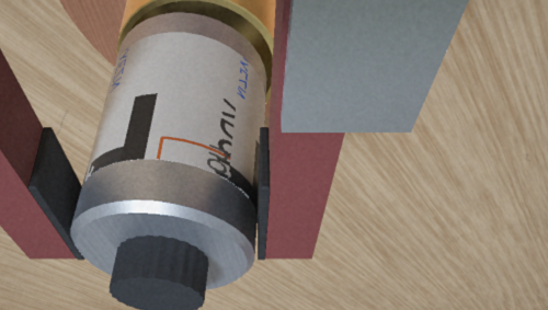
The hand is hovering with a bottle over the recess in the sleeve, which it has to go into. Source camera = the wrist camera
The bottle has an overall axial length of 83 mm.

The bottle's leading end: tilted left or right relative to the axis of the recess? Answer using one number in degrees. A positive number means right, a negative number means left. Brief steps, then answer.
Leading end at (193, 76)
50 mm back along its center line: (173, 195)
If it were straight, that would be at (179, 195)
The difference has a component of 5.8 px left
At about 3.37 px/mm, that's 5.8 / 3.37 = 1.7 mm
Its back end leans asin(1.7 / 50) = 2° that way, so its leading end points right
Final answer: 2
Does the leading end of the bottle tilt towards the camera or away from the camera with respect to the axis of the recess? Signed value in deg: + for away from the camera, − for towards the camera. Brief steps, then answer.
If it were straight, the bottle would be seen about 43° from end-on
It's seen about 43° from end-on
Its back end leans 43 - 43 = 0°
Final answer: 0
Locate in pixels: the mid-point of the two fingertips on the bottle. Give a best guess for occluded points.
(173, 233)
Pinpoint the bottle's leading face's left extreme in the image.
(124, 62)
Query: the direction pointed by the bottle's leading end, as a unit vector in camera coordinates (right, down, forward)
[0.07, -0.89, 0.45]
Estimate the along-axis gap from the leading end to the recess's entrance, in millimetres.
4.1 mm
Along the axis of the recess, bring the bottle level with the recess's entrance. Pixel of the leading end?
(194, 67)
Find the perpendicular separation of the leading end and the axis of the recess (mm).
2.0 mm
